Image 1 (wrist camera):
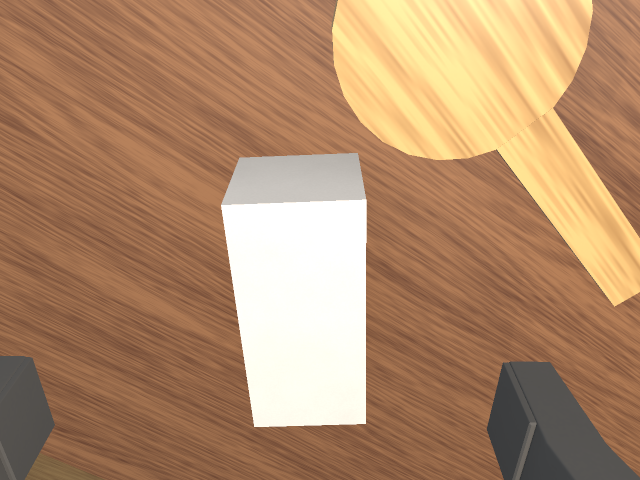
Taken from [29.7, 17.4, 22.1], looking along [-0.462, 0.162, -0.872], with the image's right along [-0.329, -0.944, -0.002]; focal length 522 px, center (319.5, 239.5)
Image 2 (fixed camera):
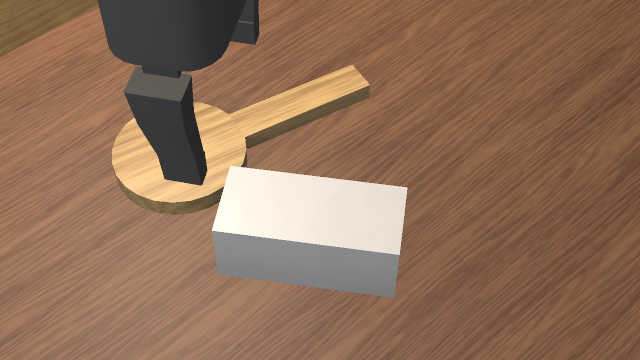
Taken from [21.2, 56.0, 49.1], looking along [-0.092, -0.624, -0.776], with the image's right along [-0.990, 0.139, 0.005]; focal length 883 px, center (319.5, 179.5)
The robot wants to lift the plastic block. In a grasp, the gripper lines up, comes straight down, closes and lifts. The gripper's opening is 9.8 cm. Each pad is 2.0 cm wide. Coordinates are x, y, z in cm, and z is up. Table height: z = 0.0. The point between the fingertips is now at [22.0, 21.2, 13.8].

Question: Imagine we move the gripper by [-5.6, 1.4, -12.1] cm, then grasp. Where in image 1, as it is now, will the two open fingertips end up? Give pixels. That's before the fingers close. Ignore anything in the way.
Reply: [205, 289] and [411, 292]

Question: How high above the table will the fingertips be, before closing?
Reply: 1.7 cm

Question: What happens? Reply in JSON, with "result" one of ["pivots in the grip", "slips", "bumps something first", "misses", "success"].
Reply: {"result": "success"}
